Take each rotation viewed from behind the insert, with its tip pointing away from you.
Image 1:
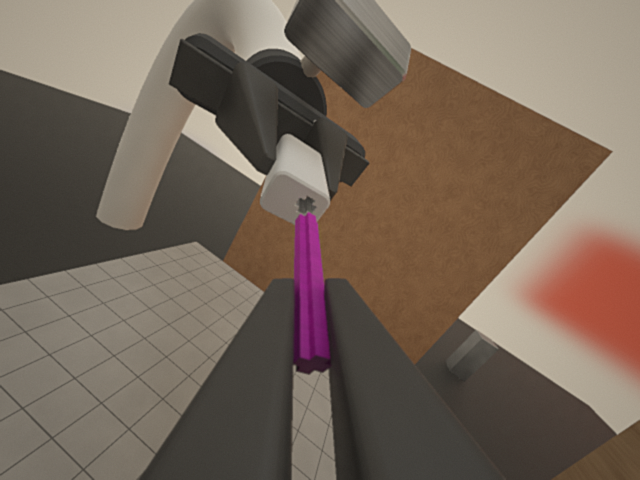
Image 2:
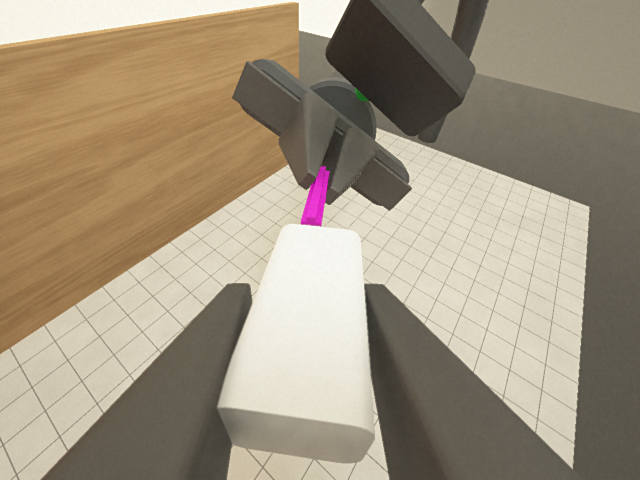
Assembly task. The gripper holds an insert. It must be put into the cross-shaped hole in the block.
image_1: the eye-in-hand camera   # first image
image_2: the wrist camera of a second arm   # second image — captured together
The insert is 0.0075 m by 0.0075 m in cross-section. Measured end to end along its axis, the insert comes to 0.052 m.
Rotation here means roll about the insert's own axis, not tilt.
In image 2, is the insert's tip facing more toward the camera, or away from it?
toward
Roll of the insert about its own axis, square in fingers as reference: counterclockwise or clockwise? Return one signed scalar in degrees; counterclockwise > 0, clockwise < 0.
-30.7
